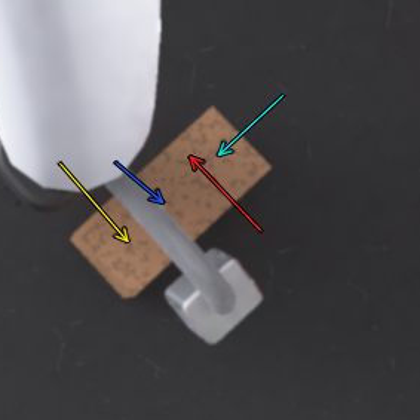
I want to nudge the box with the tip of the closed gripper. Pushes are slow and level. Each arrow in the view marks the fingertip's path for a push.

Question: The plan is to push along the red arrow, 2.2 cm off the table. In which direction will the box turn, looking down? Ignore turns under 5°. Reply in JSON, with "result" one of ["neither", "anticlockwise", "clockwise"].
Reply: {"result": "anticlockwise"}
